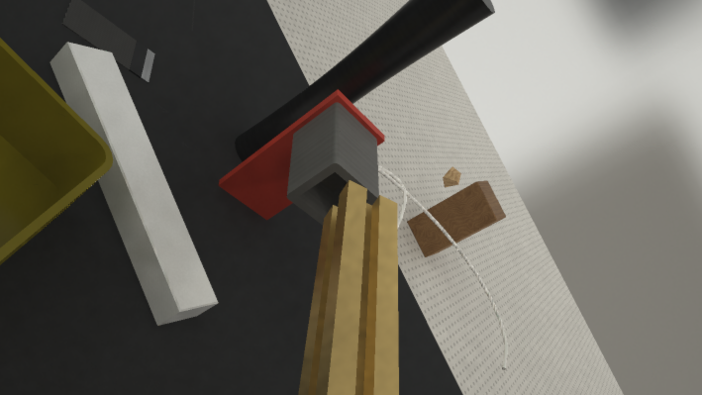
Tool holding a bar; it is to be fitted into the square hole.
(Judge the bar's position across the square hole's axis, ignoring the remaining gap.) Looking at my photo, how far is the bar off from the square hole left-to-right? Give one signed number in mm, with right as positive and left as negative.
+10.5 mm
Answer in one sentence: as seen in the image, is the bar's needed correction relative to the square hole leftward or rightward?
Its needed correction is leftward.
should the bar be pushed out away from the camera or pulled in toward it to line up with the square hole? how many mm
pushed out away from the camera, 14.6 mm
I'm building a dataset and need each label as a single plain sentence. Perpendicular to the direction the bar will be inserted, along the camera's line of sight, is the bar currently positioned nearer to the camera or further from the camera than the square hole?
It is positioned nearer to the camera.
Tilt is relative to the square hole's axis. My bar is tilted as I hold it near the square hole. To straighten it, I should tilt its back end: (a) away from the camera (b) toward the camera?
a
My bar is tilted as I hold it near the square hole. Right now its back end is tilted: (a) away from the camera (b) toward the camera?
b
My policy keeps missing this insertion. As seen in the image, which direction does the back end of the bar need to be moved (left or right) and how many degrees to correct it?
Right, 3.1 degrees
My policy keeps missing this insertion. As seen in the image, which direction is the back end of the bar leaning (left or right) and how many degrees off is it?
Left, 3.1 degrees
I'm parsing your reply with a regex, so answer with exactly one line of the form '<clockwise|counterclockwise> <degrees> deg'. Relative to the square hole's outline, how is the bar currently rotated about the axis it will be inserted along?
counterclockwise 20.8 deg
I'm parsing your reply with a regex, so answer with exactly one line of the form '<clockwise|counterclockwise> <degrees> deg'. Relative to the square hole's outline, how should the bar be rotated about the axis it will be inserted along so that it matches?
clockwise 20.8 deg
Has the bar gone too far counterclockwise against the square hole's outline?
Yes
